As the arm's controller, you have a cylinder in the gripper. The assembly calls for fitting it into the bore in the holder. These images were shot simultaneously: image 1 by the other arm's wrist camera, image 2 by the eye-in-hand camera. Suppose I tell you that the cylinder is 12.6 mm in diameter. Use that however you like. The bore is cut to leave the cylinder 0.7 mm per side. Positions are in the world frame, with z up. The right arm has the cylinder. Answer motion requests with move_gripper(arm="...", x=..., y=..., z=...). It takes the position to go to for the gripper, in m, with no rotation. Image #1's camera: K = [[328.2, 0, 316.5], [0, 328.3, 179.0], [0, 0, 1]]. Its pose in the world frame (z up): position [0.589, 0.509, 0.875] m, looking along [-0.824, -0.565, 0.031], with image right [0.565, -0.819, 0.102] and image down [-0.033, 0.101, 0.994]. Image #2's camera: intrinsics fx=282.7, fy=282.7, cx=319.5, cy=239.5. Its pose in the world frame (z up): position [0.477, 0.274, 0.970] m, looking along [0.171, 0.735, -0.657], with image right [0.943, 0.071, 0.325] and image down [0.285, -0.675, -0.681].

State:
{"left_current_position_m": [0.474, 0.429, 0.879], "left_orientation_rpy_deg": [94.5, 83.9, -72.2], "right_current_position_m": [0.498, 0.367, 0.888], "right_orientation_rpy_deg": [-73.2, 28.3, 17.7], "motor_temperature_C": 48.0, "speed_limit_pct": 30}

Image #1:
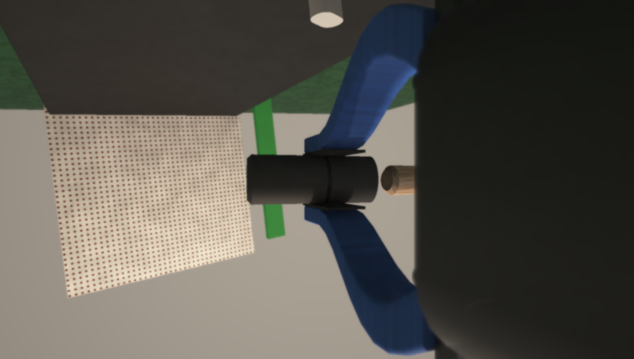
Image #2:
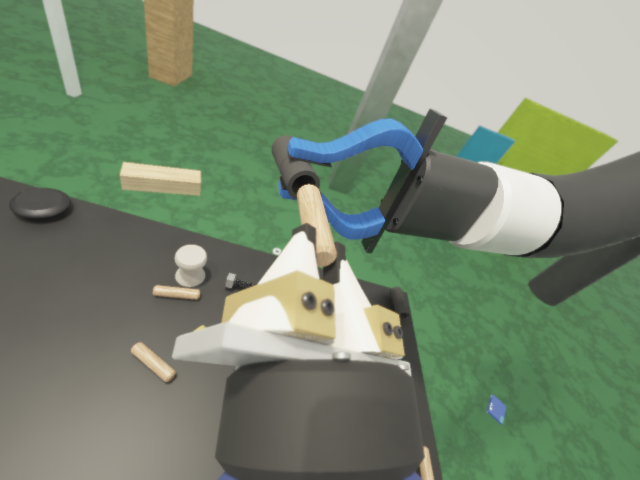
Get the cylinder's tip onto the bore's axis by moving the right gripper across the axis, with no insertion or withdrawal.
move_gripper(arm="right", x=0.498, y=0.367, z=0.888)
